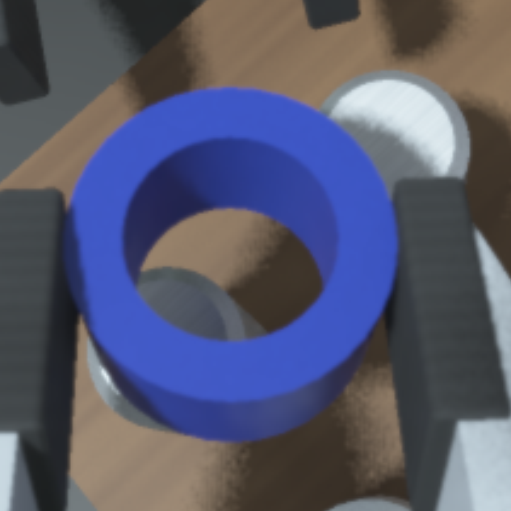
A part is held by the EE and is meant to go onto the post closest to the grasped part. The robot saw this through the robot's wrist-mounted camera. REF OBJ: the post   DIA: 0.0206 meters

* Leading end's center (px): (230,296)
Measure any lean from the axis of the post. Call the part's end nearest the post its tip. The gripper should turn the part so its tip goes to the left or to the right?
So the tip goes to the right.
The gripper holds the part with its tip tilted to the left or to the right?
The tip is tilted to the left.
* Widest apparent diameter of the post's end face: 134 px
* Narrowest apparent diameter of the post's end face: 128 px
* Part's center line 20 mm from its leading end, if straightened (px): (200,267)
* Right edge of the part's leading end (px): (375,299)
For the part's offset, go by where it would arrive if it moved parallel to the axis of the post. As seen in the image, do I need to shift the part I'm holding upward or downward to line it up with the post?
downward
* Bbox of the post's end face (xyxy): [98, 280, 227, 412]
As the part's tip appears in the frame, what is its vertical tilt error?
Tip tilted down
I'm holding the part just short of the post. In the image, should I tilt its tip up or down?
Up
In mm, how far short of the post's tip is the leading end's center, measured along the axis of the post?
Unclear when looking along the axis: about 4 to 21 mm. A side view would settle it.
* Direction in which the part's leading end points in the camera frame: [0.02, 0.41, 0.91]
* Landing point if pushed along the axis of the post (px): (246,312)
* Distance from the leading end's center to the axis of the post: 11.4 mm
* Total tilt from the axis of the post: 12°
